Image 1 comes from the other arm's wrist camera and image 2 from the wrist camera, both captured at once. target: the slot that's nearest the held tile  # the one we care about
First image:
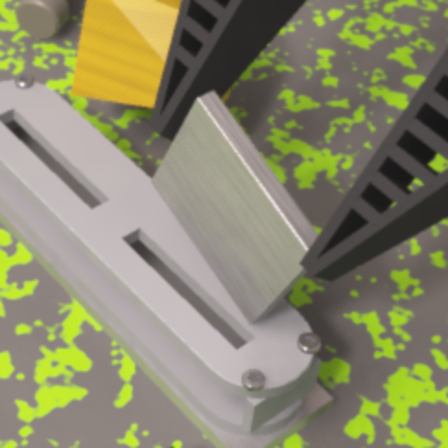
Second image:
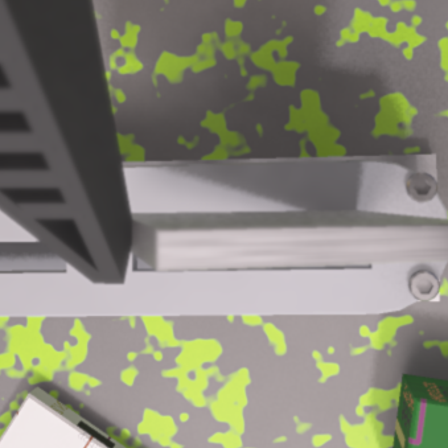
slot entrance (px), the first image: [186, 286]
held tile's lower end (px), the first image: [207, 248]
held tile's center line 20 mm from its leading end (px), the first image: [231, 214]
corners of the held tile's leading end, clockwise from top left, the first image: [150, 182], [165, 174], [265, 316], [250, 325]
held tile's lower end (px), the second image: [243, 225]
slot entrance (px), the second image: [249, 254]
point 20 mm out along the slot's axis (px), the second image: [241, 267]
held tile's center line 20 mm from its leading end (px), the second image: [279, 233]
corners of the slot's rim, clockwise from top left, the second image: [131, 239], [370, 236], [371, 268], [132, 271]
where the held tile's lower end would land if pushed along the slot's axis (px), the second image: [247, 221]
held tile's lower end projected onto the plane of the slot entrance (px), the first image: [204, 274]
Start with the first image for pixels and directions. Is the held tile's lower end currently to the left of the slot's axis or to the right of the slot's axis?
right
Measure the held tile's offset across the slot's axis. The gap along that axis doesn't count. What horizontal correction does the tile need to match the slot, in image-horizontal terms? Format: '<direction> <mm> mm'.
left 4.2 mm
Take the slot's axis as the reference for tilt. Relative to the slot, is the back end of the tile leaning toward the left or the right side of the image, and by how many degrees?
Toward the right side, 14.2 degrees
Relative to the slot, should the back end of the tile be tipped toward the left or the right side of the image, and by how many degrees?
Toward the left side, 14.2 degrees
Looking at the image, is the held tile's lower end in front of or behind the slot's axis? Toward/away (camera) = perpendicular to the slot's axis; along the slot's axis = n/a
behind
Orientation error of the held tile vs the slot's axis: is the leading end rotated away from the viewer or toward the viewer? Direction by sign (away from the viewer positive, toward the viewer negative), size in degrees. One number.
15.2
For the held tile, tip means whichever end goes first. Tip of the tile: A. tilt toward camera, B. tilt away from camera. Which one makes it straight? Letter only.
A
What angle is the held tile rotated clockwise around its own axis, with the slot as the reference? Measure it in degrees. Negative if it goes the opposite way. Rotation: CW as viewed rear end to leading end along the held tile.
1.4
